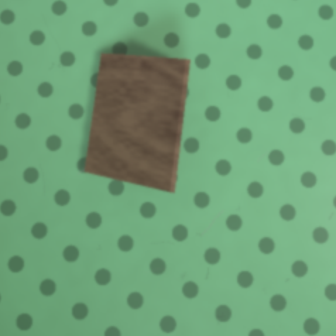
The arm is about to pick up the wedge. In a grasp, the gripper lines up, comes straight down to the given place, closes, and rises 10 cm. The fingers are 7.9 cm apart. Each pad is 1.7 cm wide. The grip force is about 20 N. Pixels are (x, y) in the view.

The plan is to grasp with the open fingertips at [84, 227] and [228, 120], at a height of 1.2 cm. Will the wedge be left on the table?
Yes
